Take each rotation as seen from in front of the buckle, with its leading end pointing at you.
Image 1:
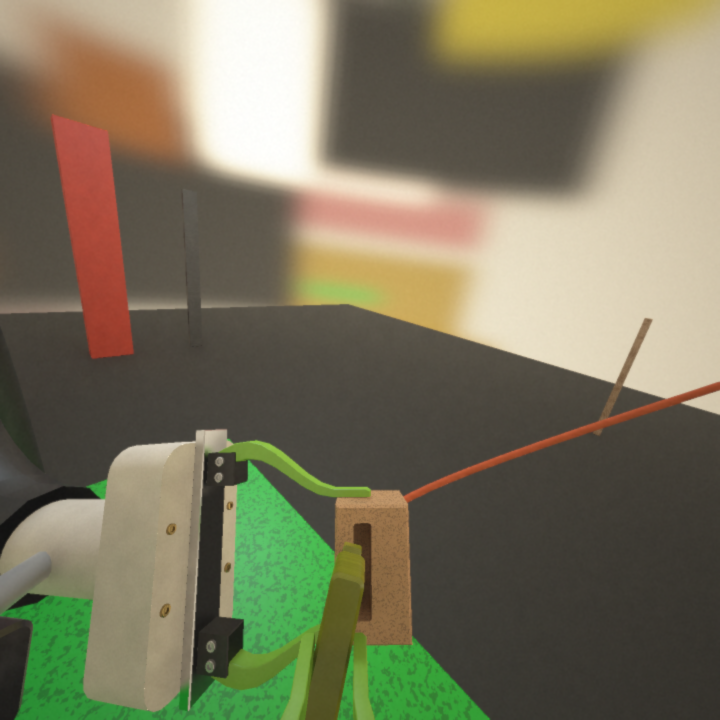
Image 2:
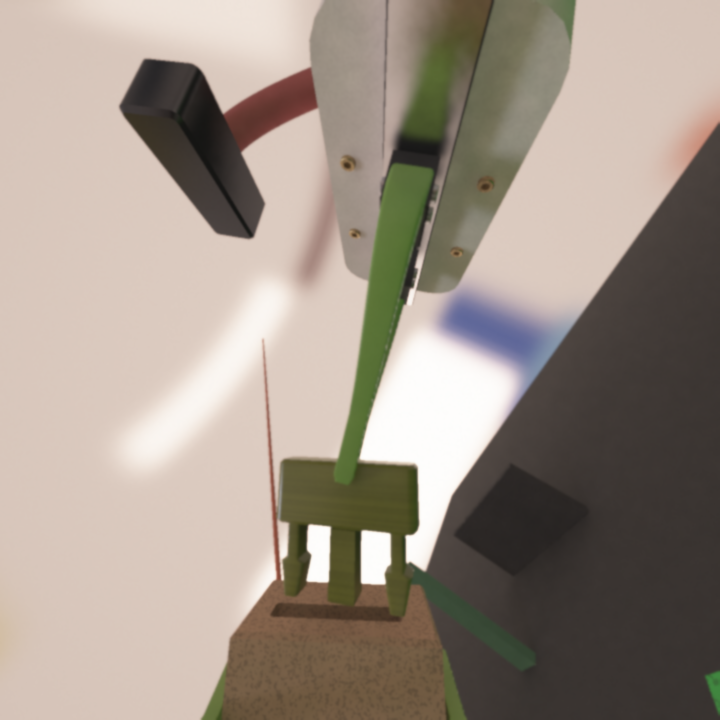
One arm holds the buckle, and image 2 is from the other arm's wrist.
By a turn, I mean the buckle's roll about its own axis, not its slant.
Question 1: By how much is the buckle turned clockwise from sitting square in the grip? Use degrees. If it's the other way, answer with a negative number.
-13

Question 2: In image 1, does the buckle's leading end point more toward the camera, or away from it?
Away

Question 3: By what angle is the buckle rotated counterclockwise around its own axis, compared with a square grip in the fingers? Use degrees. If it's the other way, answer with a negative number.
13
